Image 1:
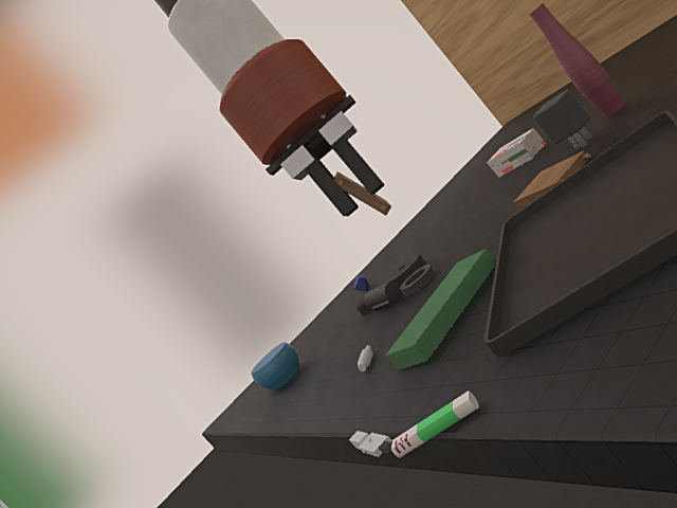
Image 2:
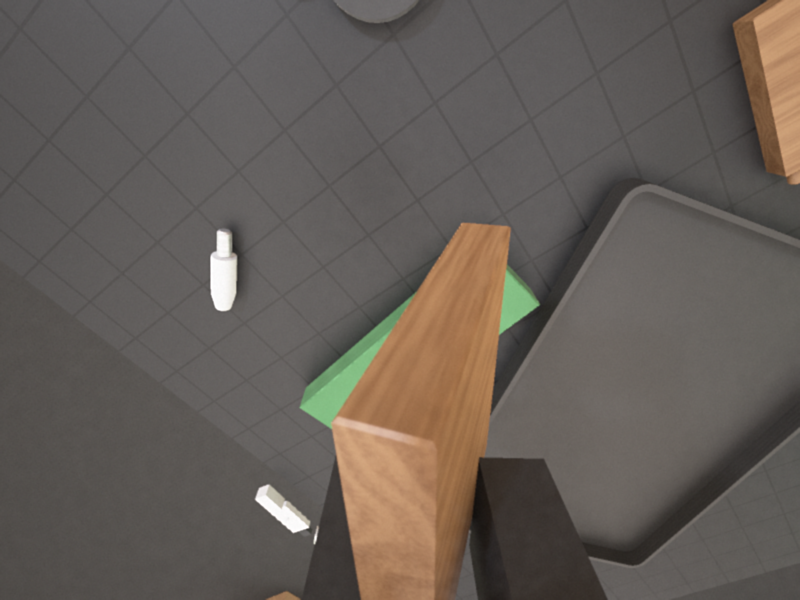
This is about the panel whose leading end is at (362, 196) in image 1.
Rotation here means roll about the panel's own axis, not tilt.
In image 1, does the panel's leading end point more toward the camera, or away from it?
toward

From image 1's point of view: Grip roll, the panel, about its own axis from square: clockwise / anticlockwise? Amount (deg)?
anticlockwise, 19°

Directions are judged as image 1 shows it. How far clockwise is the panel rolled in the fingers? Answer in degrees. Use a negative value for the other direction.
-19

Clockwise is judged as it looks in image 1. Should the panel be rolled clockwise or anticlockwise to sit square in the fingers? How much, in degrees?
clockwise, 19°

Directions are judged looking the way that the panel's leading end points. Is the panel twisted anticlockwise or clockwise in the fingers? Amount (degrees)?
clockwise, 19°

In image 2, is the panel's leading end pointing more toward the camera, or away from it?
away
